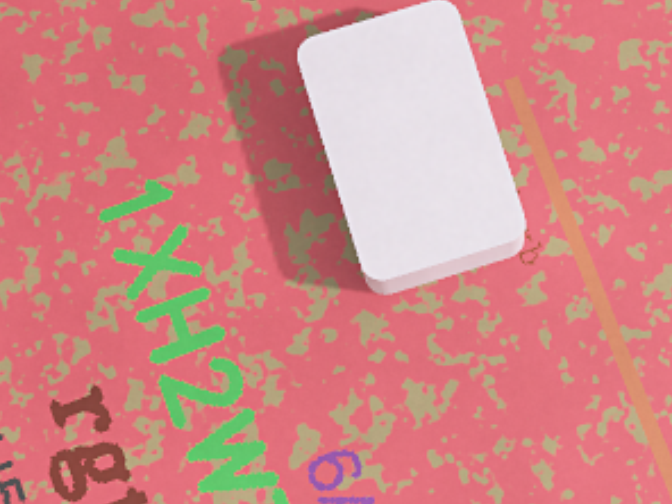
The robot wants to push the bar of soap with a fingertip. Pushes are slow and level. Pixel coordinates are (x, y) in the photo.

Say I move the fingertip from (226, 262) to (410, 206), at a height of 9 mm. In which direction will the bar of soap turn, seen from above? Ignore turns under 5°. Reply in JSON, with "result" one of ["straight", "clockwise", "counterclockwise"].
{"result": "counterclockwise"}
